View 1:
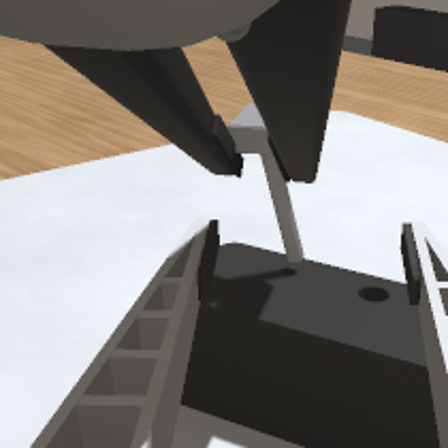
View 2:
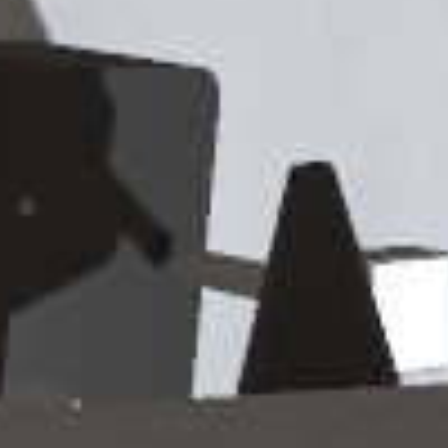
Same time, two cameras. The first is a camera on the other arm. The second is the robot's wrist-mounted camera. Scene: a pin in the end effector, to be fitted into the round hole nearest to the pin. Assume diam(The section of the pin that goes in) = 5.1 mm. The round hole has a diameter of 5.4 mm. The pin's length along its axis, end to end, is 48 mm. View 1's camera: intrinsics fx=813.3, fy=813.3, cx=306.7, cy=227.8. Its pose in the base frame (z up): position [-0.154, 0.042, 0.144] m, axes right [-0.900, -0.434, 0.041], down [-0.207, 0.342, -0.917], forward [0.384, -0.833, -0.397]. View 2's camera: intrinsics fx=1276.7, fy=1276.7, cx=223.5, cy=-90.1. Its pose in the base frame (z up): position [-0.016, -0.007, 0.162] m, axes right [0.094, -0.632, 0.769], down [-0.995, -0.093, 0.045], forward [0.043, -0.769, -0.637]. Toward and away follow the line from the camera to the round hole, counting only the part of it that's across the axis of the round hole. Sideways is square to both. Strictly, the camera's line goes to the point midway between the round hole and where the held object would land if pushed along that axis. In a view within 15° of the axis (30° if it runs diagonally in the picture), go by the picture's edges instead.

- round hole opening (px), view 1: (287, 271)
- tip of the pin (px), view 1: (295, 257)
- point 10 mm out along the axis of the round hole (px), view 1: (288, 241)
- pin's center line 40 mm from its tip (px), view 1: (266, 139)
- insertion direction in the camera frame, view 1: [-0.04, 0.92, 0.40]
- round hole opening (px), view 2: (160, 246)
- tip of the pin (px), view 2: (188, 265)
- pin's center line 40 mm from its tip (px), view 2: (370, 305)
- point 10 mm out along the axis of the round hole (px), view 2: (211, 261)
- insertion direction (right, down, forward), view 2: [-0.77, -0.05, 0.64]
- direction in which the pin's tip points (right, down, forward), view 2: [-0.57, 0.11, 0.81]
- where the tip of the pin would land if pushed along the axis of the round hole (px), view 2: (165, 258)
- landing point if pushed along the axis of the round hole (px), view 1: (295, 271)
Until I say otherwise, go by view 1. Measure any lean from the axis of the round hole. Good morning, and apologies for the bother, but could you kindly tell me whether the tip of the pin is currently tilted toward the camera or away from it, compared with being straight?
Away
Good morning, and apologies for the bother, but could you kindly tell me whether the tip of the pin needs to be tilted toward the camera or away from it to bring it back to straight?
Toward
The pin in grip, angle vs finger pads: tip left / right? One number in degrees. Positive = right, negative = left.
11
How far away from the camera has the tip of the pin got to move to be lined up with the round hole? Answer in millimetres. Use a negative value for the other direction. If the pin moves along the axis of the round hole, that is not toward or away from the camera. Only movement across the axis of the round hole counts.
-0.5
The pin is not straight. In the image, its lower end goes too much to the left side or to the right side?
right
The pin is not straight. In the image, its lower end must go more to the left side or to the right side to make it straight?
left
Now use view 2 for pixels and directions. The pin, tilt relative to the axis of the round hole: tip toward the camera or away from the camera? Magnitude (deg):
away, 17°
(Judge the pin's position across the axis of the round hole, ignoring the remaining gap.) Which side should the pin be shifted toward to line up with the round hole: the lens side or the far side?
the lens side
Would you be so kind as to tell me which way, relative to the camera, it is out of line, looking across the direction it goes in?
Away from the camera
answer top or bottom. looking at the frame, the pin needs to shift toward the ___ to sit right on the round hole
top
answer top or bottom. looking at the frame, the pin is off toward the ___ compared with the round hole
bottom
